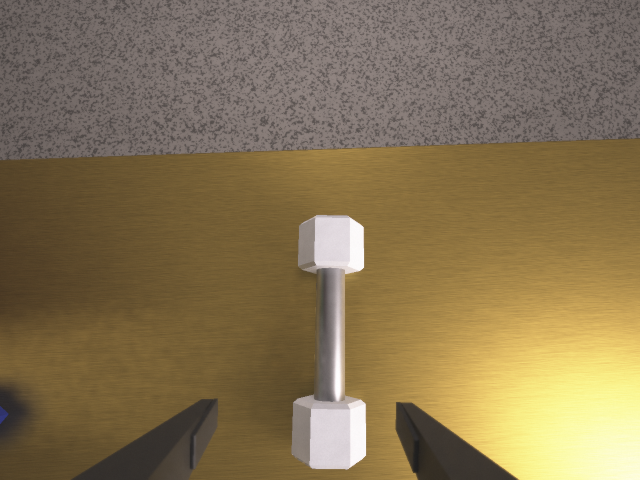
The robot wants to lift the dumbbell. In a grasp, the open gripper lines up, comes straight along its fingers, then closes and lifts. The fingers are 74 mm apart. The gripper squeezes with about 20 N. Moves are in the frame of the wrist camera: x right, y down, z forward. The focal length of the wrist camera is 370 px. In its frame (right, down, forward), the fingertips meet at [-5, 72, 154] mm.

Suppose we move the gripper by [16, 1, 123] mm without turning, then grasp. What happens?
The fingers miss it, and close on air.

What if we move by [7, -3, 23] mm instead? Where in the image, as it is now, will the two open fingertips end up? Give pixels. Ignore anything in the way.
[246, 382] and [401, 385]

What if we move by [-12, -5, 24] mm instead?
[207, 379] and [360, 381]
